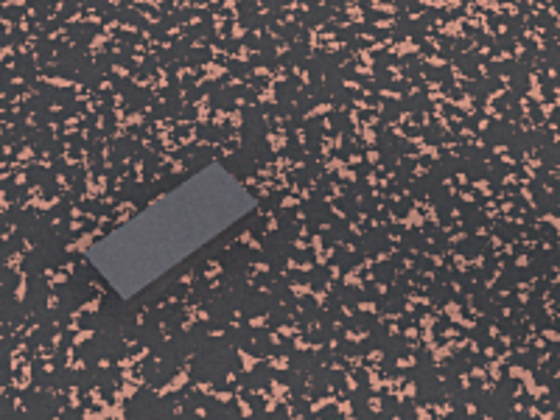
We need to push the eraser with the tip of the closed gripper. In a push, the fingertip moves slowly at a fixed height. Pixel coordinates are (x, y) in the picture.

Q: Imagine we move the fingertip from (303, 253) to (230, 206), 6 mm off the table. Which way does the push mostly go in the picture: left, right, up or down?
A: left

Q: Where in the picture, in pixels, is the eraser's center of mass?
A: (172, 237)

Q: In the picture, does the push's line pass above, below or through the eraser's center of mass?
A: Above it

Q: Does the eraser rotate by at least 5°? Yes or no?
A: Yes
